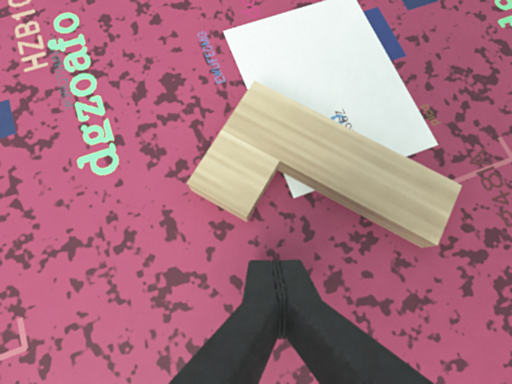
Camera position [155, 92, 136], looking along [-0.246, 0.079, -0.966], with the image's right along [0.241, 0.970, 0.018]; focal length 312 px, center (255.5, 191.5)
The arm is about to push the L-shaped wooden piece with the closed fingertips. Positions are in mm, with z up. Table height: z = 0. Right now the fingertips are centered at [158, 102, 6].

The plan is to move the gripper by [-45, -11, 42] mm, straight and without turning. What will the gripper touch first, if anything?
Nothing

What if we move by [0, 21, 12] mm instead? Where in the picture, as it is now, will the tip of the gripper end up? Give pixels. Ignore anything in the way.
[331, 262]

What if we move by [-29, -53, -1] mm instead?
[135, 238]
